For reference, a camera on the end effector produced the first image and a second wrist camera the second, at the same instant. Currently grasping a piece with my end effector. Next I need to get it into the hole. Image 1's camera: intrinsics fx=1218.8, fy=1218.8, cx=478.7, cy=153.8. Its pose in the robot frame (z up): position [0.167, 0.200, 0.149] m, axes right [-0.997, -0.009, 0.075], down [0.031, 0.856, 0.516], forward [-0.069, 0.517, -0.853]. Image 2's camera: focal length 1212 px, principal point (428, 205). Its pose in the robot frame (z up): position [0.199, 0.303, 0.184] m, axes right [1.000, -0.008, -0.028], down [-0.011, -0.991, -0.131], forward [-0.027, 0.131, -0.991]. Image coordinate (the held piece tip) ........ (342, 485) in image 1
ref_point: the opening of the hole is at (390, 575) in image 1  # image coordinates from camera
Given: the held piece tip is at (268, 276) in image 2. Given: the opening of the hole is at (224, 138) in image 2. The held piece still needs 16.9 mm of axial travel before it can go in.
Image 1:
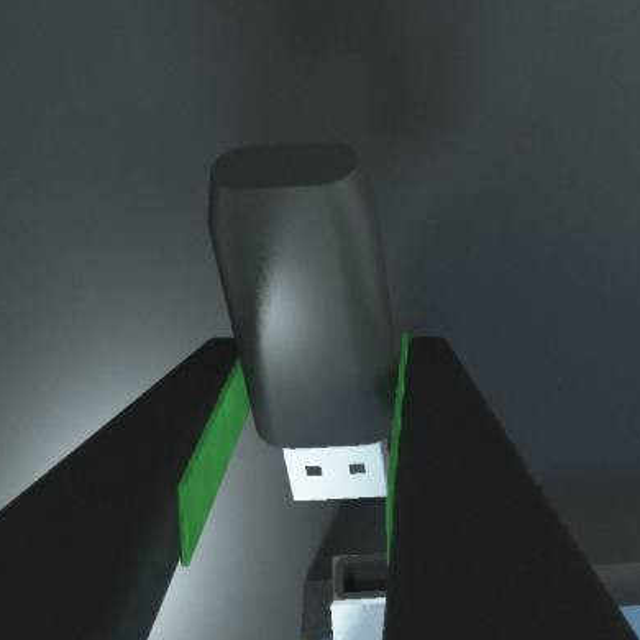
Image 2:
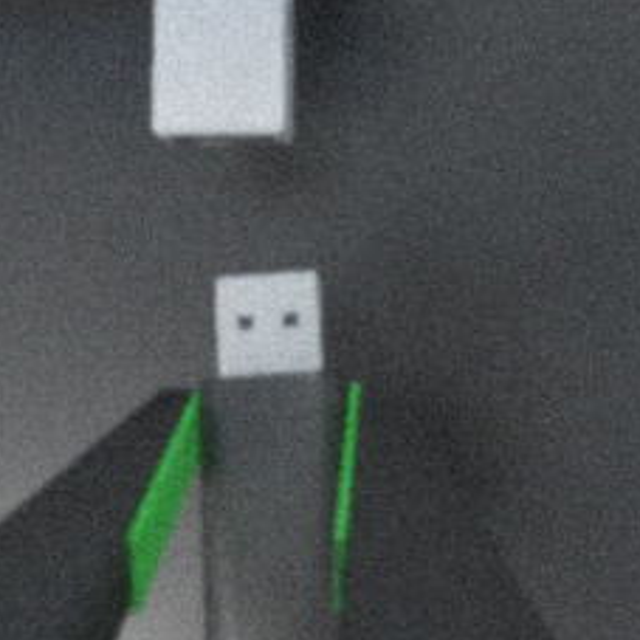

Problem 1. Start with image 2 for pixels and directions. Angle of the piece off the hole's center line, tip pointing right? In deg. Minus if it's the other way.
-2.9

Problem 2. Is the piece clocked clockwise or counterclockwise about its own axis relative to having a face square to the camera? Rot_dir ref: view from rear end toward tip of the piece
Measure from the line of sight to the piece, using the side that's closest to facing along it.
Counterclockwise

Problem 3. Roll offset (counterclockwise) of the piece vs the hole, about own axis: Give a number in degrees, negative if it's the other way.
-3.1

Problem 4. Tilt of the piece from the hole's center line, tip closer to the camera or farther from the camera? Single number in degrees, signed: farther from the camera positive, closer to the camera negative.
5.5

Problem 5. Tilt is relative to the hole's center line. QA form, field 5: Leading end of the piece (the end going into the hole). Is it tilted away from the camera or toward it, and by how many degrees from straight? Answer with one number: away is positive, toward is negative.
5.5°
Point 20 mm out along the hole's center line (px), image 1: (385, 466)
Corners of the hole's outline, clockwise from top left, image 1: (343, 562), (436, 557), (438, 587), (342, 593)
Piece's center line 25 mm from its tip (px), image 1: (316, 342)
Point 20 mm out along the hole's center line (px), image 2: (222, 302)
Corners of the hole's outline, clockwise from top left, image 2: (168, 135), (272, 134), (278, 142), (178, 143)
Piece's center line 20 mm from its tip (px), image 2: (275, 445)
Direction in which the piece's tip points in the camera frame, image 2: [-0.07, -0.97, 0.22]
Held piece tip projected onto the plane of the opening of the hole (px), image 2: (269, 138)
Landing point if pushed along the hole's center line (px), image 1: (348, 576)
